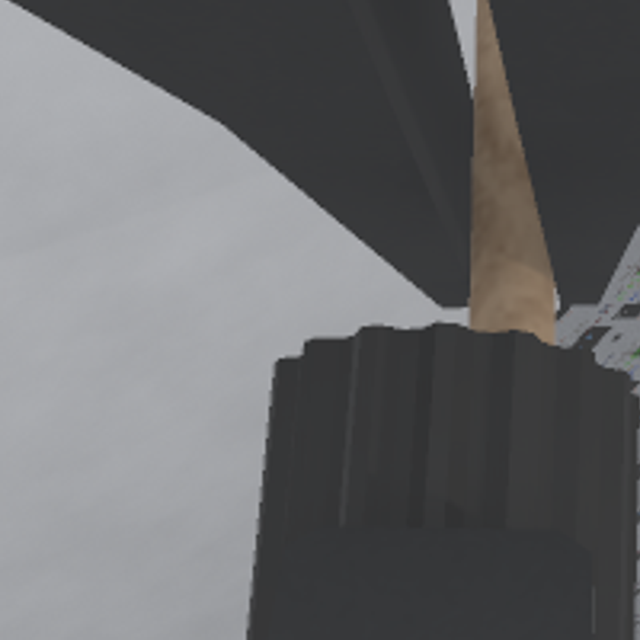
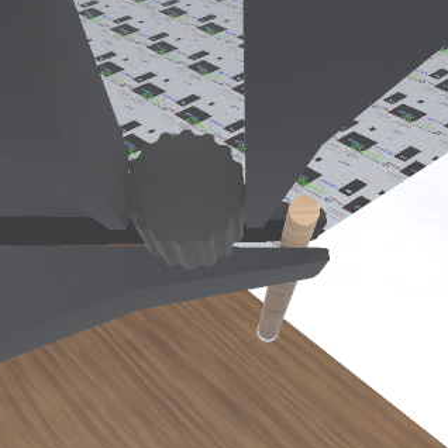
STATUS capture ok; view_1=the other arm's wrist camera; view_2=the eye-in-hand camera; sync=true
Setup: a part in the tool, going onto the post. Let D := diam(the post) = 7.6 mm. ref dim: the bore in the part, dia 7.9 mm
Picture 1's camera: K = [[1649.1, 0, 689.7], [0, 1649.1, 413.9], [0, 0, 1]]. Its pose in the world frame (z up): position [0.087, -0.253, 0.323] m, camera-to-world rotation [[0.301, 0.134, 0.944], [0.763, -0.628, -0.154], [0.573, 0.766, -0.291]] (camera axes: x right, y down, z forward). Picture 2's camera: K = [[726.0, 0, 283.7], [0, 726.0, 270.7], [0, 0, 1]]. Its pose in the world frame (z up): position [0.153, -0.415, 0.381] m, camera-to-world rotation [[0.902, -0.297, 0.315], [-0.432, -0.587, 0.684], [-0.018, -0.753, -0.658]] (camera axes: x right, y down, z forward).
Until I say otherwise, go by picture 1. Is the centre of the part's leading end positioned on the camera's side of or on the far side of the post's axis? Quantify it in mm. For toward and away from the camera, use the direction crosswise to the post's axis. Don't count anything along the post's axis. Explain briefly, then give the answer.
Picture 1: leading end at x=457, y=392, post at x=510, y=483
Picture 2: leading end at x=192, y=217, post at x=304, y=210
Let g be the gap along the axis, d the offset away from picture 1's camera, and s the offset to the right in picture 1
s ≈ -4.1 mm
In picture 1 it looks -6.3 mm out along the axis: 0.96 g + 0.27 d = -6.3
In picture 2 it looks -24.6 mm across the axis (right is positive): 0.97 d - 0.23 s = -24.6
Solving: g = 0.8 mm, d = -26.3 mm
Final answer: Camera's side, 26.3 mm
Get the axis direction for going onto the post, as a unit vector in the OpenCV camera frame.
[-0.02, -0.95, 0.30]
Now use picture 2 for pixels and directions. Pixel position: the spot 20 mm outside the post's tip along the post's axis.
x=314, y=177
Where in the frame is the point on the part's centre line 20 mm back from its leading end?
x=184, y=187
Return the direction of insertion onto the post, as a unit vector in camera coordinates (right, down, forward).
[-0.08, 0.26, 0.96]
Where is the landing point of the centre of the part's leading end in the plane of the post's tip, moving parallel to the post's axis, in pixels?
x=192, y=218
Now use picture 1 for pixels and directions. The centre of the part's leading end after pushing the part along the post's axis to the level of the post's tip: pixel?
x=458, y=383
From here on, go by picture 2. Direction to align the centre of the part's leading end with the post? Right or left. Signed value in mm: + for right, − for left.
26.2
